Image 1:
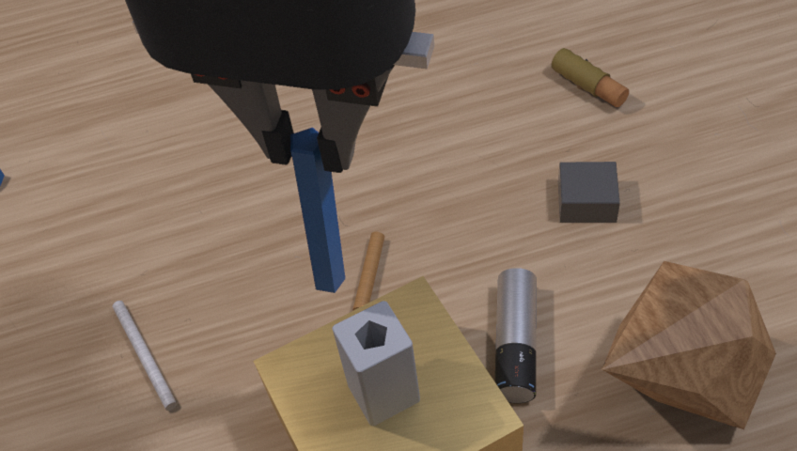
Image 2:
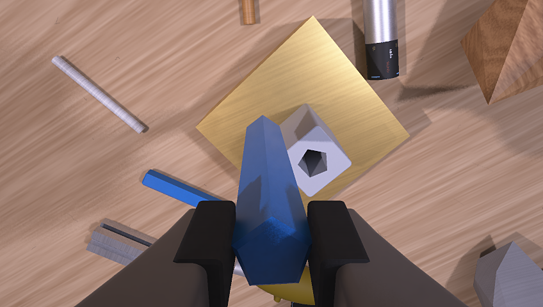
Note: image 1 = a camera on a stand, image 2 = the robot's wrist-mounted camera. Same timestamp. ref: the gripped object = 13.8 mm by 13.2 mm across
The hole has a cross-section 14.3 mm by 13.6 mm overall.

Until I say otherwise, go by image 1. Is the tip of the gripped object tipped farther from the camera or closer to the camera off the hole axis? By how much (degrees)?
closer, 1 degree

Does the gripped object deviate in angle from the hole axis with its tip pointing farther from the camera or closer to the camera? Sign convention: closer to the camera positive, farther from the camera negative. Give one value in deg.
1

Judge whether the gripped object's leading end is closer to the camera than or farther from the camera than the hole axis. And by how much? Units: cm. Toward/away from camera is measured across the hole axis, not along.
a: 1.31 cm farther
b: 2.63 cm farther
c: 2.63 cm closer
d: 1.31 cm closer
b

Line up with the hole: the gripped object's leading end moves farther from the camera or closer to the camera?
closer

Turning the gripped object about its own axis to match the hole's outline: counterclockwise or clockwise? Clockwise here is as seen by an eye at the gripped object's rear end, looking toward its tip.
counterclockwise

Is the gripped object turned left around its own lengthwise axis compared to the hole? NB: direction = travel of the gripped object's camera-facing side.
yes

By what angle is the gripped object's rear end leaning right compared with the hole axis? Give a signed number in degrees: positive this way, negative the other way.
3

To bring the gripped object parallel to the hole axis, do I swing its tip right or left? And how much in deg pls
right, 3 degrees

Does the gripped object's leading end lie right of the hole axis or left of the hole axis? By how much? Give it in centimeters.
left, 1.26 cm

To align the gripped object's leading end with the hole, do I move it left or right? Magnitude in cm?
right, 1.26 cm
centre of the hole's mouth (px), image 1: (371, 335)
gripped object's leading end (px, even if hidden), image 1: (329, 281)
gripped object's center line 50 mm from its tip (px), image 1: (317, 210)
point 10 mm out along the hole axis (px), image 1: (369, 323)
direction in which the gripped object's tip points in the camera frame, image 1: [0.03, 0.61, 0.79]
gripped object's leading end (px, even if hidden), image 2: (263, 131)
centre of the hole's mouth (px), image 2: (313, 163)
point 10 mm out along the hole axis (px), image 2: (316, 171)
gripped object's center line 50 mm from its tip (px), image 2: (266, 172)
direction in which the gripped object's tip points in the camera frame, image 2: [-0.04, -0.30, 0.95]
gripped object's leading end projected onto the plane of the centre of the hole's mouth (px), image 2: (263, 126)
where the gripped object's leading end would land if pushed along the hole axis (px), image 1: (331, 291)

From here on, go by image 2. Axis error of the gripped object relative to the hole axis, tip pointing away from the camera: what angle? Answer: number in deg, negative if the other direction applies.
2
